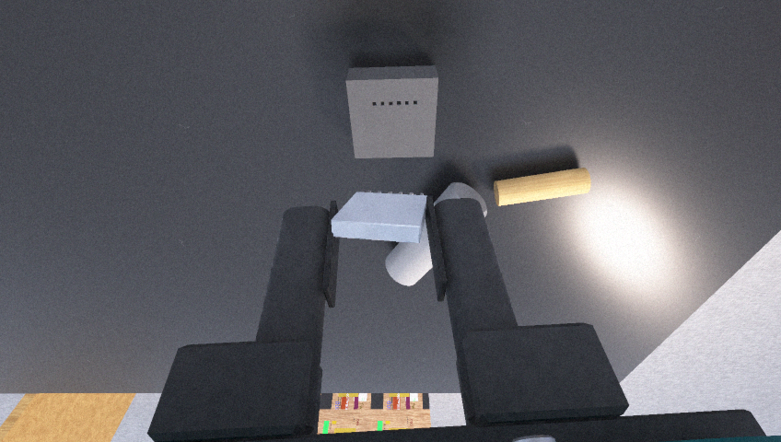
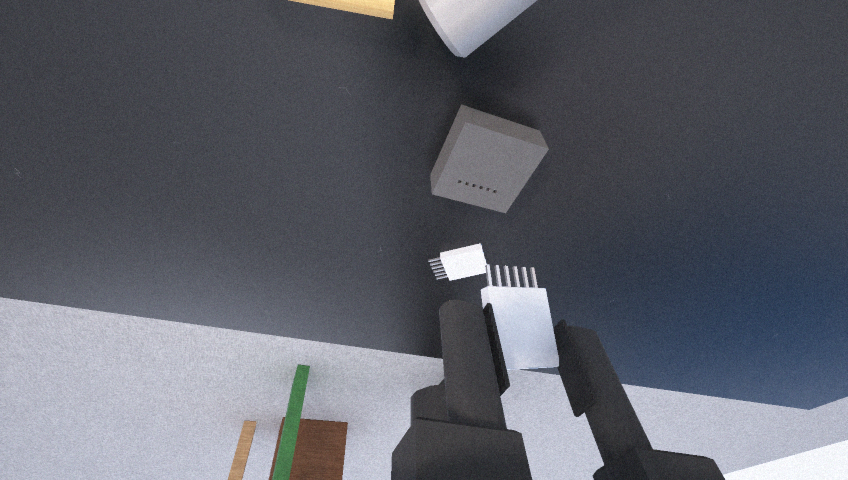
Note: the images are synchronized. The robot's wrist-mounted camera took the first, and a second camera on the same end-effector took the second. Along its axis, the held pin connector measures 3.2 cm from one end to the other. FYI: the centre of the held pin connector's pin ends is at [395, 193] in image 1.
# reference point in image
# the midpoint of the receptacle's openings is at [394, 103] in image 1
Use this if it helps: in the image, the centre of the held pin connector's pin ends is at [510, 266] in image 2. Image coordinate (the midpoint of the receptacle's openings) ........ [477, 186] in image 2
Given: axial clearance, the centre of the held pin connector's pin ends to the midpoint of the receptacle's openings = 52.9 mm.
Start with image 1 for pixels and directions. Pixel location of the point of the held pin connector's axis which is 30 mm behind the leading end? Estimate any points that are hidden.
[376, 228]
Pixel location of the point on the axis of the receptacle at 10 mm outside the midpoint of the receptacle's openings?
[394, 113]
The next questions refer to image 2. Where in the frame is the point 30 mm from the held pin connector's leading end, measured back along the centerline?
[524, 360]
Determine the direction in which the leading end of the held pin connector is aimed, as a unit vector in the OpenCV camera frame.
[-0.06, -0.93, 0.37]
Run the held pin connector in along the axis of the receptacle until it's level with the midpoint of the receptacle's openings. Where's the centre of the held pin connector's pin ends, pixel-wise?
[485, 173]
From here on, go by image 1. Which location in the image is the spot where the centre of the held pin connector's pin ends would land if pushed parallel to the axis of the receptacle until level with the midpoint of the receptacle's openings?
[394, 120]
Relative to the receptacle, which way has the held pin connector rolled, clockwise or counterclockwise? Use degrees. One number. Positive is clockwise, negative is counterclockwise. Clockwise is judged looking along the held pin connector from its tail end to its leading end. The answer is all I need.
0
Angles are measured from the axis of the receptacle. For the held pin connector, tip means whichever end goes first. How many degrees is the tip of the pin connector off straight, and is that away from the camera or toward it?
21°, away from the camera
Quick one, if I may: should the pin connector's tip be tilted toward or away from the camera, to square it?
Toward
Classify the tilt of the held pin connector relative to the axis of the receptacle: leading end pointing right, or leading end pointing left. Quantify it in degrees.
right, 9 degrees
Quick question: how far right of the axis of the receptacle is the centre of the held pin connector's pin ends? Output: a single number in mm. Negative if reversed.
0
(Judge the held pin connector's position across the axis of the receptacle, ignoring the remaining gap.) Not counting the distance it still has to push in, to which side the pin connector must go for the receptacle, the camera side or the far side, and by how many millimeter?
To the camera side, 8 mm.
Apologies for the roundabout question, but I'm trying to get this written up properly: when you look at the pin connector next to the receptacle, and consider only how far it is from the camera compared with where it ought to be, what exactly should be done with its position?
Move it closer to the camera
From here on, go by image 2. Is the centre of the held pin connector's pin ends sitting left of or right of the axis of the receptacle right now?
right
